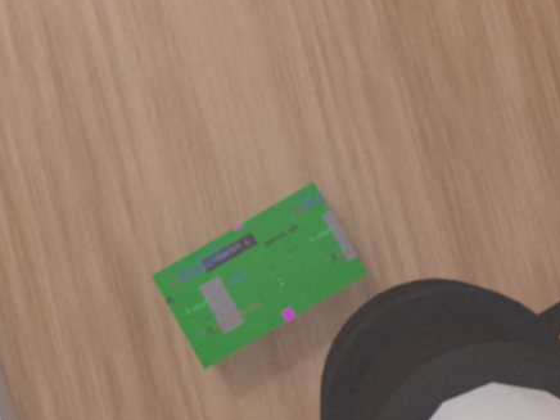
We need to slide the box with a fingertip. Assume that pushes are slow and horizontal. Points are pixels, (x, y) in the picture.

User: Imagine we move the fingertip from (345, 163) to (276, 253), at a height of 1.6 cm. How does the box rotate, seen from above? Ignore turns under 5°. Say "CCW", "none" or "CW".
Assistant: none
